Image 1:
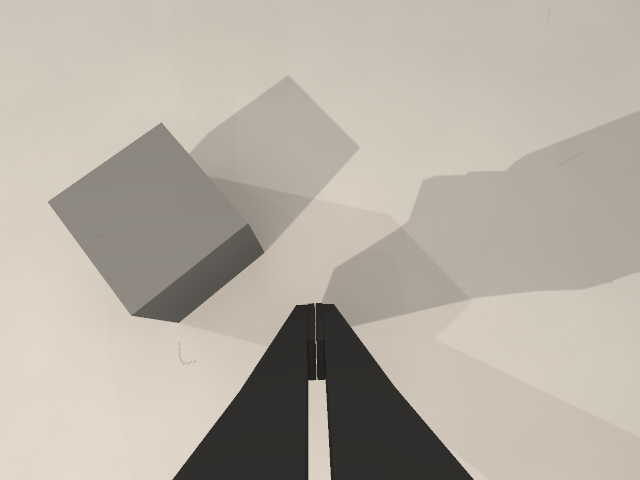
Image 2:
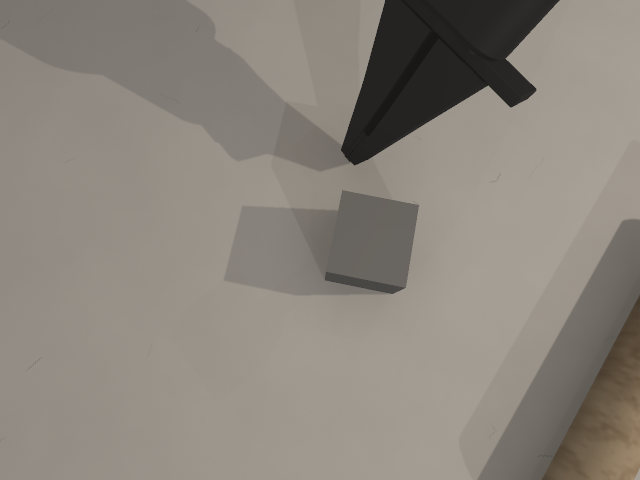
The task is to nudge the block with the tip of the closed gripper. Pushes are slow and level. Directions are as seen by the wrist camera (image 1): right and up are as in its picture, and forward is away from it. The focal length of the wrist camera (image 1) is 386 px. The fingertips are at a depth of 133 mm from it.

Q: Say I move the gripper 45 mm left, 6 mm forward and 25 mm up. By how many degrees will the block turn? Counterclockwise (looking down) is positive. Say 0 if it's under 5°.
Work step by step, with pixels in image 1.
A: The push goes from (315, 321) to (191, 249).
In image 1, it goes mostly left.
The center of mass is at (170, 230). Projected to the push's height, it's at (181, 238).
The push's line passes through the center of mass.
Pushing left, through the center of mass, slides it with almost no turn.
Answer: 0

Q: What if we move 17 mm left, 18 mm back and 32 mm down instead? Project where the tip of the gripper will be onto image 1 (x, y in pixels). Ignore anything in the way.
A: (257, 444)

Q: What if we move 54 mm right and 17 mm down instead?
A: (473, 372)

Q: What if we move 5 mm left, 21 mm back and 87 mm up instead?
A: (299, 35)
